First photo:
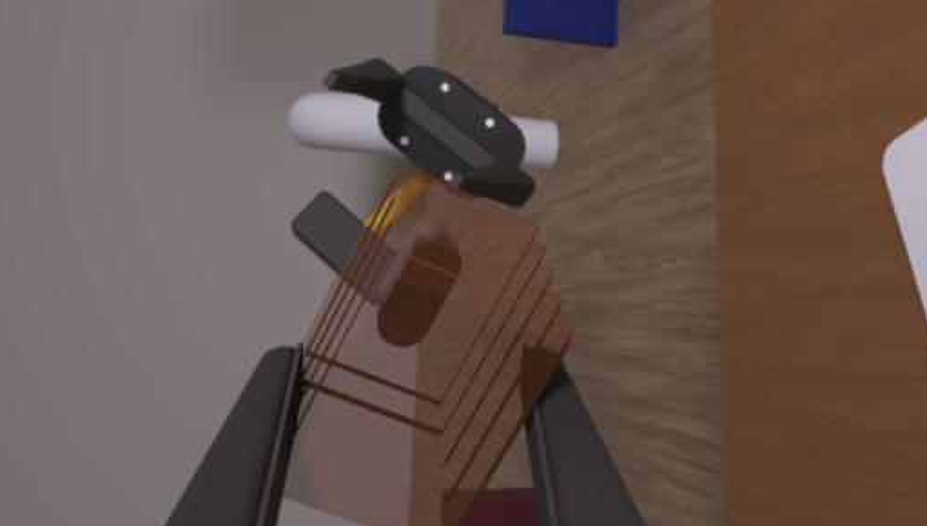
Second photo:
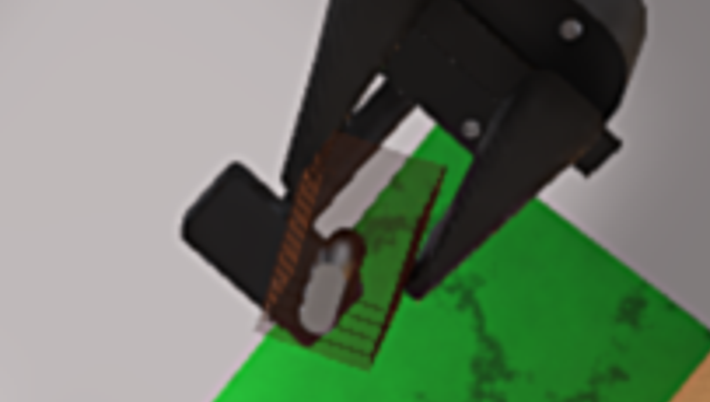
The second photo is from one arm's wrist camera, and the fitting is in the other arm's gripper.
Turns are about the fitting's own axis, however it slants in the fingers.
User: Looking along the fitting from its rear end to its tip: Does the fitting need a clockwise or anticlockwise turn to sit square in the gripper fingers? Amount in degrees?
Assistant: Anticlockwise, 24 degrees

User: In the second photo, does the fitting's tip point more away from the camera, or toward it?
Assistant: Toward

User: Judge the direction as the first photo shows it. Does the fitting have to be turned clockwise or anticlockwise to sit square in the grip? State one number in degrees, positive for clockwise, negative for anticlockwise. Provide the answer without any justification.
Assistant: -24

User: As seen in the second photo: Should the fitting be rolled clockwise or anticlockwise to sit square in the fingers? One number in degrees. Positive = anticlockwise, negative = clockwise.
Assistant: -24

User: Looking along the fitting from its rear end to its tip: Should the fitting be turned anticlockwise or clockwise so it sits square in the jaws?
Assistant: Anticlockwise
